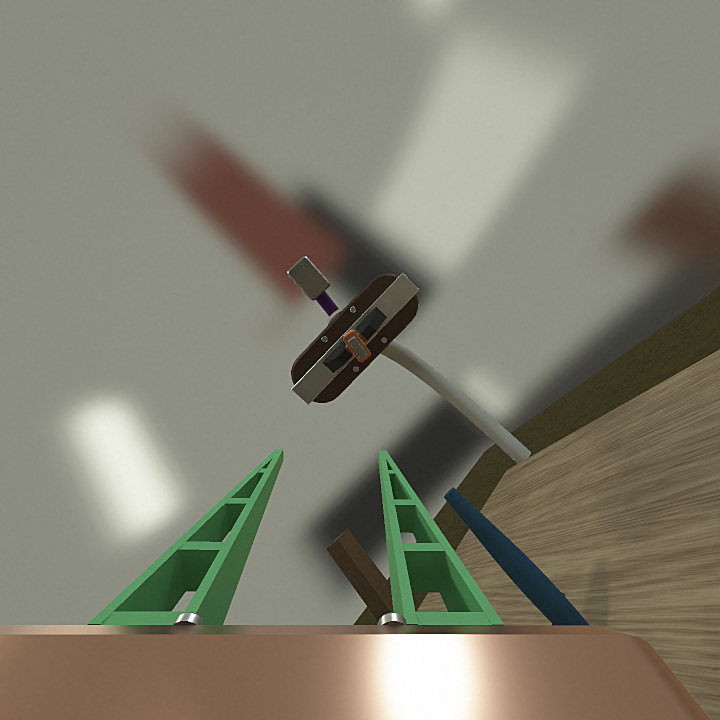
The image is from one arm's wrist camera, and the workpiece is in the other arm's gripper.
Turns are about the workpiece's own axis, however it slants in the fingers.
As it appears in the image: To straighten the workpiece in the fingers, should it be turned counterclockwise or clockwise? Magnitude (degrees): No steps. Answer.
10 degrees counterclockwise

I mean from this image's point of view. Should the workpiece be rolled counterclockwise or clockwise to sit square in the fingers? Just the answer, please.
counterclockwise
